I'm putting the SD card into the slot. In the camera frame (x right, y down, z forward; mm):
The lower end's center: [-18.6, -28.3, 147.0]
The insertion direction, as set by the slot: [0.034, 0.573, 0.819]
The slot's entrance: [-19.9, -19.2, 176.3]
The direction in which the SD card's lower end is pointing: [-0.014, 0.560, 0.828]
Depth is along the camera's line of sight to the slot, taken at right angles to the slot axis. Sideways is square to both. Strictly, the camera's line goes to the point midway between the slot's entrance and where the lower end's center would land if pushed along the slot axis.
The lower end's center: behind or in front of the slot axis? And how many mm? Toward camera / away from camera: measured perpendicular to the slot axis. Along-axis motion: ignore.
9.7 mm in front
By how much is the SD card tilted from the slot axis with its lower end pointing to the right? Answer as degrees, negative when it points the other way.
-2
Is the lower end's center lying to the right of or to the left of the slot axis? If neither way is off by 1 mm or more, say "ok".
ok
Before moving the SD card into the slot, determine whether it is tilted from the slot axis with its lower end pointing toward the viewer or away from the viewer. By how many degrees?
1° away
